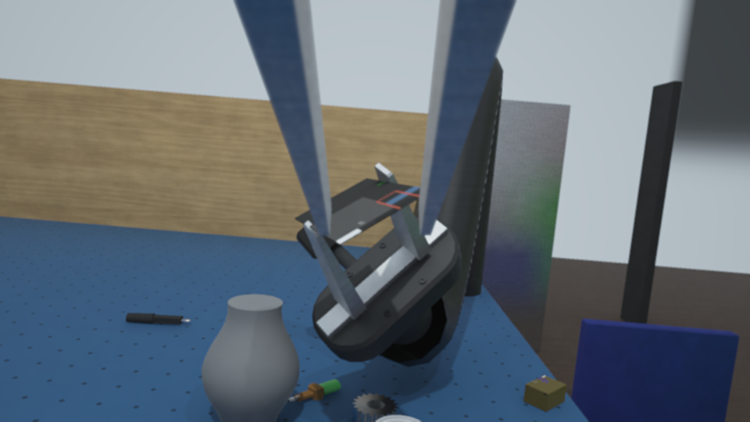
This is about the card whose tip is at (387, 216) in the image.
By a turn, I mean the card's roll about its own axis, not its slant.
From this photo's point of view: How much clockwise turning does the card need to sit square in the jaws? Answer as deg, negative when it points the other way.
-10
